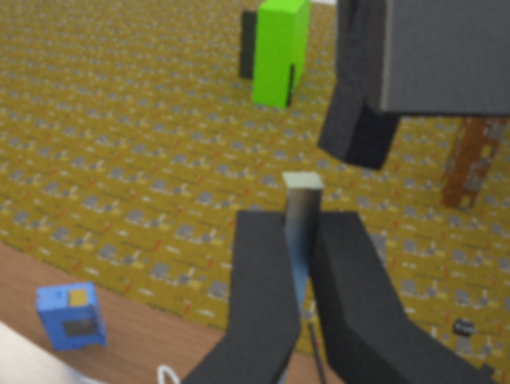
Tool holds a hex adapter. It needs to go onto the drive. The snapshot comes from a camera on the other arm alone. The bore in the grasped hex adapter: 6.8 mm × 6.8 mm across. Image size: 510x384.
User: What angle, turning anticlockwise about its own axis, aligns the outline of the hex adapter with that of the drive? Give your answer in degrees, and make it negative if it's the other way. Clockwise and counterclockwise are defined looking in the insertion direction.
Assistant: +3
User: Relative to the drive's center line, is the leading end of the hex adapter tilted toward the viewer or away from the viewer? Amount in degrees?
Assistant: 4° toward
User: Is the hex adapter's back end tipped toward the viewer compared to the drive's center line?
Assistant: no
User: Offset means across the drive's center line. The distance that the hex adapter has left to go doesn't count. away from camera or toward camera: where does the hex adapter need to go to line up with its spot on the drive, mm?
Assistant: toward camera, 4 mm
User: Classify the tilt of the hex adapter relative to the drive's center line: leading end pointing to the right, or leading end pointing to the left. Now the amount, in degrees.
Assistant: 11° left
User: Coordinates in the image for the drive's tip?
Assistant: x=302, y=179
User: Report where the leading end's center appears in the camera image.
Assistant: x=351, y=155
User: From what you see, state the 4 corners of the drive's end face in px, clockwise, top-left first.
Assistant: x=281, y=172, x=316, y=172, x=325, y=188, x=288, y=187
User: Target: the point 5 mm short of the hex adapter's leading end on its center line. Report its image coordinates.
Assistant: x=360, y=129
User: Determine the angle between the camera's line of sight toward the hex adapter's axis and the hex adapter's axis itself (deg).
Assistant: 75
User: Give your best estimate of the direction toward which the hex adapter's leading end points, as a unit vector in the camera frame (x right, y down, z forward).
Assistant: [-0.23, 0.93, 0.28]
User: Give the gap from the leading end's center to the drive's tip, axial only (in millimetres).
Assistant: 4
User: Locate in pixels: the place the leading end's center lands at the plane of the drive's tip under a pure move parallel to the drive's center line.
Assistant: x=348, y=177
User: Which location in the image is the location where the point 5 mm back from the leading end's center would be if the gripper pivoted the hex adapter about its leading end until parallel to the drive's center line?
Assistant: x=355, y=128
